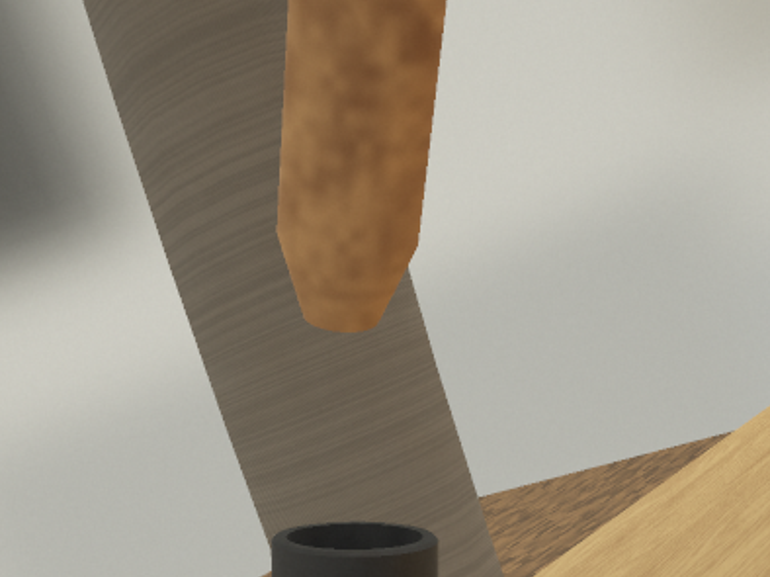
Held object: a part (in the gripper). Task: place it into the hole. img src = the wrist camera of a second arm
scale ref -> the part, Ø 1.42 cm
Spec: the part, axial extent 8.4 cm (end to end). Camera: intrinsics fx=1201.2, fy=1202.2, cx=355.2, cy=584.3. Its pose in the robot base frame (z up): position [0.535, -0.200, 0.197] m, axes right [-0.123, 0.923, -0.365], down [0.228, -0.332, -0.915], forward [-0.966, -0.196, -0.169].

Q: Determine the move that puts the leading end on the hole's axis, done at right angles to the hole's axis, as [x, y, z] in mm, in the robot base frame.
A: [0.8, 1.4, -0.5]
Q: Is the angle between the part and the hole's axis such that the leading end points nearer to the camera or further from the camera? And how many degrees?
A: further, 20.6°
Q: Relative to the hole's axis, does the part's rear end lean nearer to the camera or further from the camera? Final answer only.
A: nearer
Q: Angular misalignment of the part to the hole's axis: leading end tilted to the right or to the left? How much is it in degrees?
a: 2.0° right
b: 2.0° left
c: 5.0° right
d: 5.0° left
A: d
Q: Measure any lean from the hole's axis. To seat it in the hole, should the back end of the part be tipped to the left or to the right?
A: left
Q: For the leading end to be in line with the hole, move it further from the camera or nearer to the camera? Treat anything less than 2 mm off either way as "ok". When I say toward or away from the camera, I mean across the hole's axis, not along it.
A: ok
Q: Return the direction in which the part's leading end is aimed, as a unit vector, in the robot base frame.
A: [-0.34, -0.46, -0.82]
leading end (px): (341,317)
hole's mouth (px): (354,535)
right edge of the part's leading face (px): (378,320)
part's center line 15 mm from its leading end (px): (353,170)
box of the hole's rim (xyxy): [286, 523, 423, 549]
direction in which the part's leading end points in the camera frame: [-0.09, 0.83, 0.55]
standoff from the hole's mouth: 22.9 mm
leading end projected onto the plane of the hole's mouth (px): (342,534)
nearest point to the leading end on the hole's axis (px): (354,317)
